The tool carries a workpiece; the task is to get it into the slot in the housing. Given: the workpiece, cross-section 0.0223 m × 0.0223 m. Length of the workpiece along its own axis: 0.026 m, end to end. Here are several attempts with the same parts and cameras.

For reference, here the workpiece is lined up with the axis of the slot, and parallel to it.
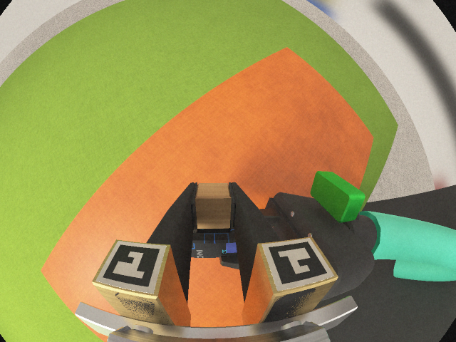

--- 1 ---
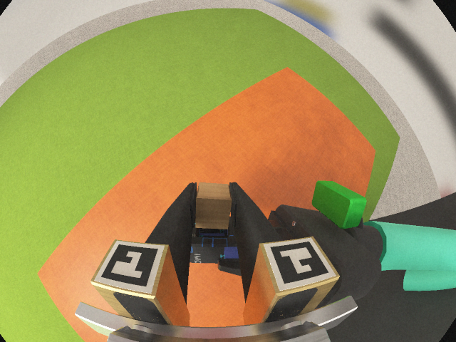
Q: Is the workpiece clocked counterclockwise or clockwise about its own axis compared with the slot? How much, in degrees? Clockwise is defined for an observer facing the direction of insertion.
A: 2 degrees counterclockwise
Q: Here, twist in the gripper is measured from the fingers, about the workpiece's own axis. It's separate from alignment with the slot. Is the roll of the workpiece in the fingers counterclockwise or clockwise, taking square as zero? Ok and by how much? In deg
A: 0 degrees
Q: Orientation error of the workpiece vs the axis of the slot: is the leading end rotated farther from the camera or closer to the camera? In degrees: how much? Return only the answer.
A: 9 degrees farther
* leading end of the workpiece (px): (211, 220)
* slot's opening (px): (212, 228)
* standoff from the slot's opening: 6.1 mm
